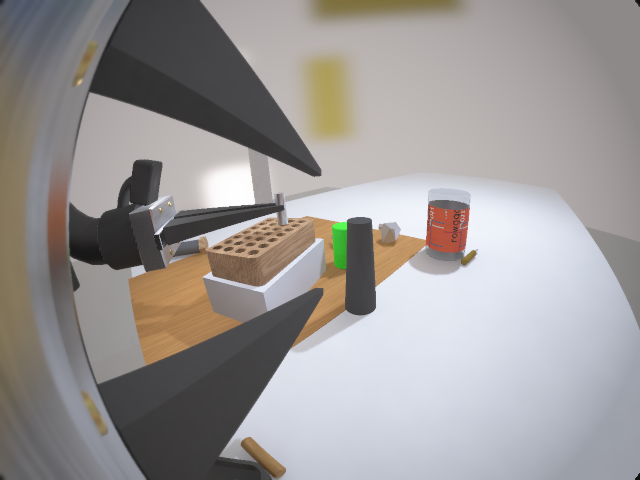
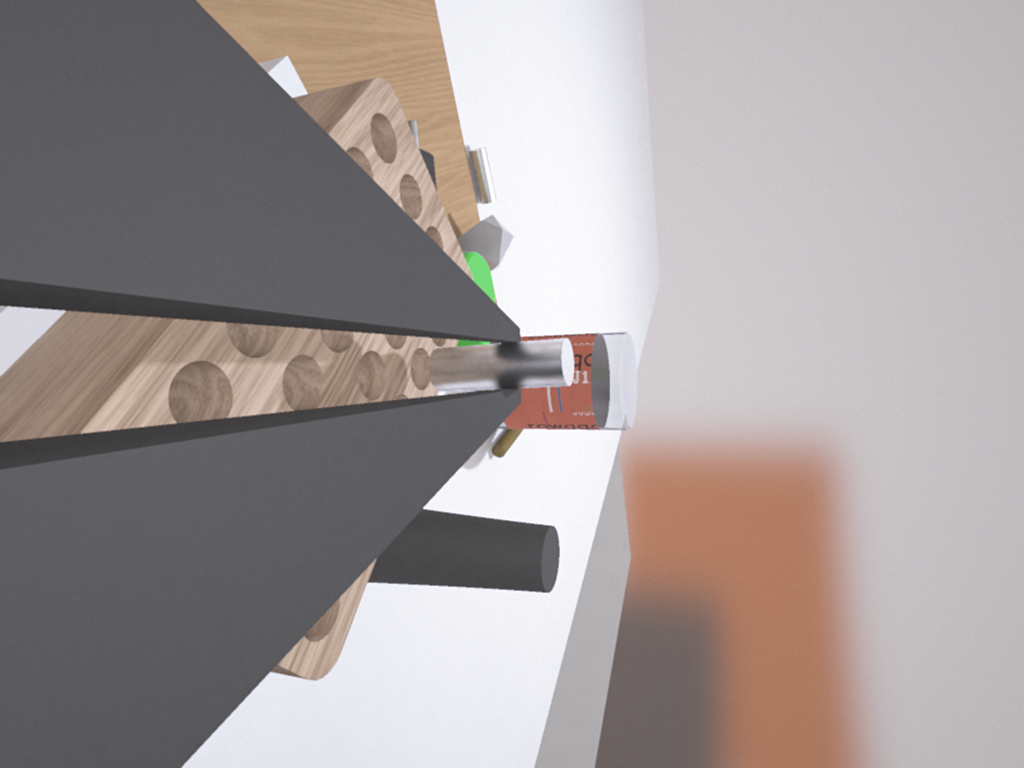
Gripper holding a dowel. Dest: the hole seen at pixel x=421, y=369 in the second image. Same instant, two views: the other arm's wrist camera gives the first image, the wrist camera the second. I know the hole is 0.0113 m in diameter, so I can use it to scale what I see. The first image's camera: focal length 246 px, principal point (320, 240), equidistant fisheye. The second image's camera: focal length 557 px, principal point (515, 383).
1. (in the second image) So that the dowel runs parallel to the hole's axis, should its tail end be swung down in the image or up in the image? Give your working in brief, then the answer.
Leading end at (439, 369)
30 mm back along its center line: (554, 362)
If it were straight, that would be at (554, 366)
The difference has a component of 3.8 px up in the image
At about 4.3 px/mm, that's 3.8 / 4.3 = 0.9 mm
Its tail end leans asin(0.9 / 30) = 2° that way, so its leading end points down in the image
Answer: Down
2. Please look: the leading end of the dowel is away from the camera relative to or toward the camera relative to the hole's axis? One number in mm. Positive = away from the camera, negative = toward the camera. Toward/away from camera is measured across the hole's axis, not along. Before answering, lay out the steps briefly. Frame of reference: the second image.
The second image: leading end at (439, 369), hole at (421, 369)
The first image: leading end at (283, 223), hole at (288, 229)
Let g be the gap along the axis, d the offset away from the second image's camera, and s the offset downward in the second image
s ≈ 0.3 mm
In the second image it looks 4.4 mm out along the axis: 0.87 g + 0.49 d = 4.4
In the first image it looks -5.4 mm across the axis (right is positive): 0.99 d + 0.16 s = -5.4
Solving: g = 8.2 mm, d = -5.5 mm
Answer: -5.5
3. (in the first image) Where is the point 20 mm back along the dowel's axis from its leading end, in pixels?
(280, 205)
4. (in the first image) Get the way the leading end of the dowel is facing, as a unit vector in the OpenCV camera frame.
[0.09, 0.94, 0.32]
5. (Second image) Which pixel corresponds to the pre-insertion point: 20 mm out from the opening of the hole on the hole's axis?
(491, 367)
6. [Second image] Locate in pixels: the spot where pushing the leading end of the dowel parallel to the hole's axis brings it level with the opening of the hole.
(410, 370)
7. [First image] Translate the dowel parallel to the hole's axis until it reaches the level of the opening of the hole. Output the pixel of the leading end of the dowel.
(283, 230)
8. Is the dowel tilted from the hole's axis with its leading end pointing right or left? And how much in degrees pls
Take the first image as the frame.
0°
